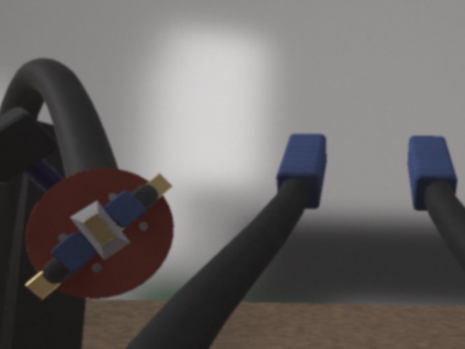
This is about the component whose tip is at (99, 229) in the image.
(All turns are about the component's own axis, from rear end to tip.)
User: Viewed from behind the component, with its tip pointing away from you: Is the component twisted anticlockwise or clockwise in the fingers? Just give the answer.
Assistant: Anticlockwise
